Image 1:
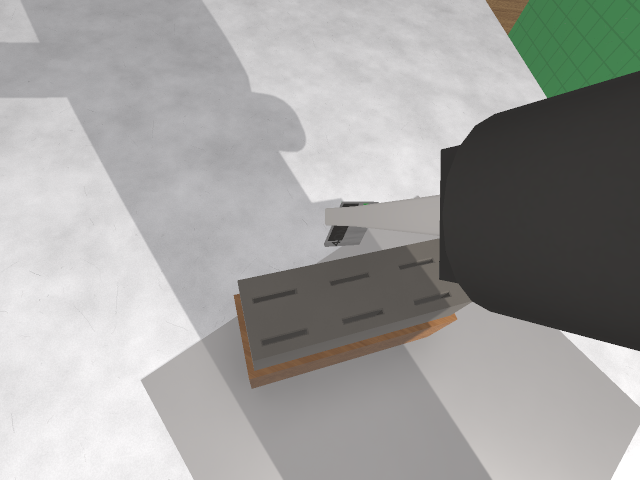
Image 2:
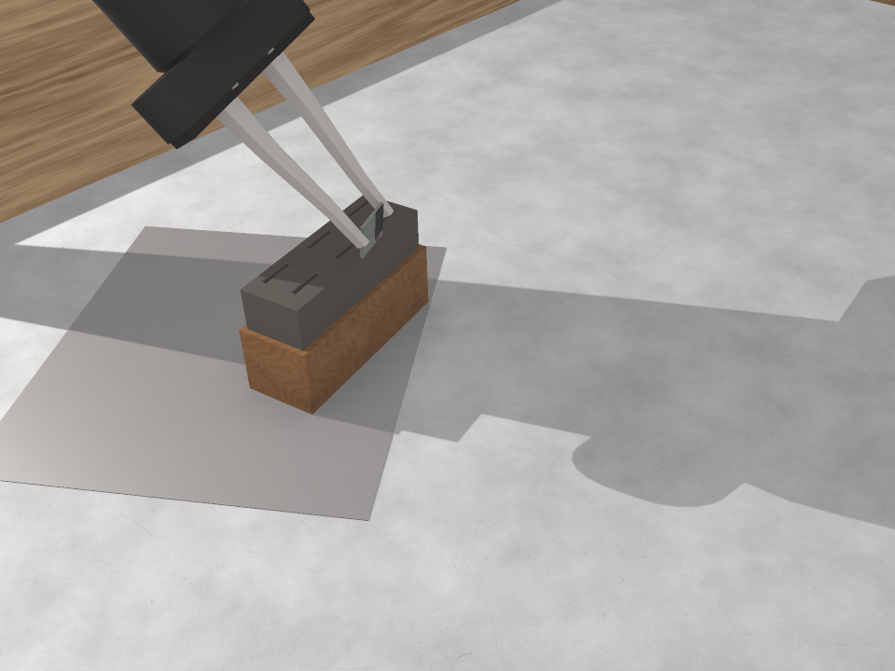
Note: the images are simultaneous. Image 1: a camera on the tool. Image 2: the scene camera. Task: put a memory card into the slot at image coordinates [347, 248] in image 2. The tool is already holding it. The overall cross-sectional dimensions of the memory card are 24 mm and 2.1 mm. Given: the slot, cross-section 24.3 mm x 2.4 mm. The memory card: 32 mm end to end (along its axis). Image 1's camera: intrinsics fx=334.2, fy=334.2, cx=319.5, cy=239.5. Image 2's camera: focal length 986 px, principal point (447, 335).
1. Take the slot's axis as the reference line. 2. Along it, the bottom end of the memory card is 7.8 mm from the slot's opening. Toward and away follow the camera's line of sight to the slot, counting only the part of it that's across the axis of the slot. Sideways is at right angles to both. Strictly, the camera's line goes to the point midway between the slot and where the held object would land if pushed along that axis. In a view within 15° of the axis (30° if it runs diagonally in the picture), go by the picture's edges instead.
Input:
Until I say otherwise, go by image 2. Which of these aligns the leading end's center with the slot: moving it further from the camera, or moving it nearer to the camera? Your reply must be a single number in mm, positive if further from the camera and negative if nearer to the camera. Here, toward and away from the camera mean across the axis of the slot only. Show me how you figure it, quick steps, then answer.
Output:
Image 2: leading end at (371, 245), slot at (347, 248)
Image 1: leading end at (341, 244), slot at (350, 278)
Let g be the gap along the axis, d the offset away from image 2's camera, and s the offset to the right in image 2
s ≈ 15.5 mm
In image 2 it looks 0.3 mm out along the axis: 0.84 g + 0.54 d - 0.01 s = 0.3
In image 1 it looks 15.0 mm out along the axis: 0.45 g - 0.89 d + 0.1 s = 15.0
Solving: g = 7.7 mm, d = -11.2 mm
So: 11.2

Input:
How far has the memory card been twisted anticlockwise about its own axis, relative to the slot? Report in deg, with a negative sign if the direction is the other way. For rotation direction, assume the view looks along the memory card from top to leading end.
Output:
2

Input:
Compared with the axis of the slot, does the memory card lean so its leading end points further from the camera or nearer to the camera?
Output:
further
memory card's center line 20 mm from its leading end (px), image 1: (353, 219)
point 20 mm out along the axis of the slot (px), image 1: (358, 264)
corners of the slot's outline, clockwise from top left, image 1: (330, 281), (368, 272), (369, 276), (331, 284)
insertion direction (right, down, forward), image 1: [-0.15, 0.49, 0.86]
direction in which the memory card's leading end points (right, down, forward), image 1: [-0.30, 0.72, 0.62]
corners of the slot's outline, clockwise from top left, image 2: (335, 256), (356, 239), (359, 240), (338, 257)
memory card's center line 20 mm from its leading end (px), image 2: (371, 226)
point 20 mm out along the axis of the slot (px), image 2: (345, 222)
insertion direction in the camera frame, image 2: [0.02, 0.79, 0.62]
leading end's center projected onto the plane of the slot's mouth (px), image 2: (372, 255)
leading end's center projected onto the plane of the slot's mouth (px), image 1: (339, 250)

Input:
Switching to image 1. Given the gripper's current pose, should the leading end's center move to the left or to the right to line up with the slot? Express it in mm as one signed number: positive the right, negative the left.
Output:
13.3

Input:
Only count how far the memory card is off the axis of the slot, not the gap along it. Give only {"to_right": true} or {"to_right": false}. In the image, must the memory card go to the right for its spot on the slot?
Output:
{"to_right": true}

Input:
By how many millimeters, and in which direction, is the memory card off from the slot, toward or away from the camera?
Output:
13.8 mm away from the camera

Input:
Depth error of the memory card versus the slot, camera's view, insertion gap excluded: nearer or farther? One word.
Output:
farther
